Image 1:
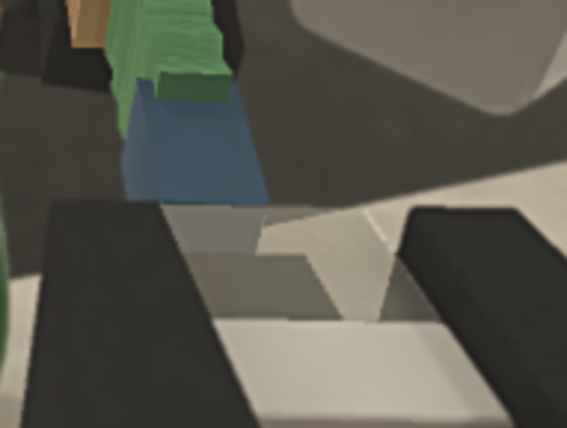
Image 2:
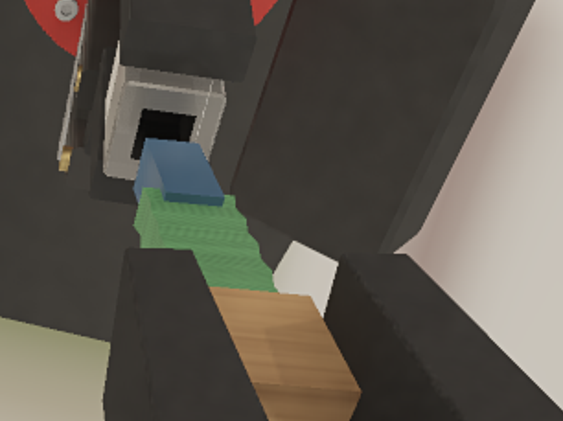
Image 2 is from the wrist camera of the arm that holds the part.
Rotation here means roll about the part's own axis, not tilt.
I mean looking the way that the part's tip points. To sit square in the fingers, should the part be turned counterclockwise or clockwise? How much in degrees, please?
counterclockwise, 4.4°
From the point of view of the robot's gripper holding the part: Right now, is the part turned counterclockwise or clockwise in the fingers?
clockwise
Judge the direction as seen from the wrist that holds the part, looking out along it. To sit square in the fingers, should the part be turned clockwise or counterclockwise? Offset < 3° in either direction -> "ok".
counterclockwise
